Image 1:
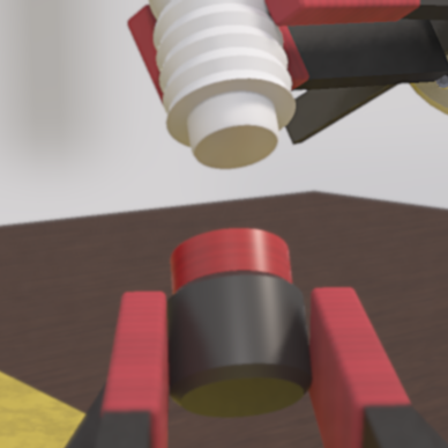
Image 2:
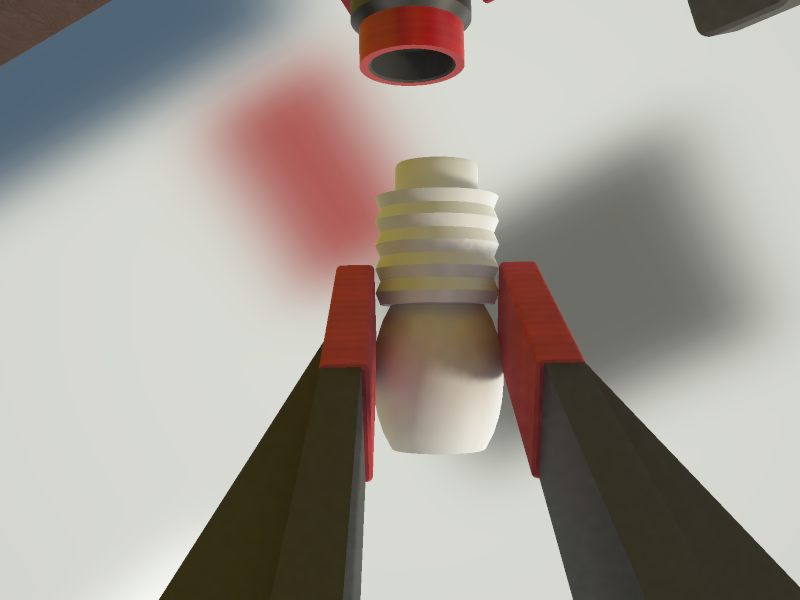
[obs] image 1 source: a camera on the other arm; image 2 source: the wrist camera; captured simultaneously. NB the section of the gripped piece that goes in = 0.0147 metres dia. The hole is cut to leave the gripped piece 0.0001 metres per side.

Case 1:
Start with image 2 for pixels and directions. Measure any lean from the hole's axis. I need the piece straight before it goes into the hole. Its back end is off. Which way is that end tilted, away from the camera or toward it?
Away from the camera.
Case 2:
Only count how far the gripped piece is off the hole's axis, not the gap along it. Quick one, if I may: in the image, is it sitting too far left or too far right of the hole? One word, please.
right
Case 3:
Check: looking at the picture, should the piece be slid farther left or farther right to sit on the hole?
Farther left
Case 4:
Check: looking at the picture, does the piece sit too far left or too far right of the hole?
Too far right
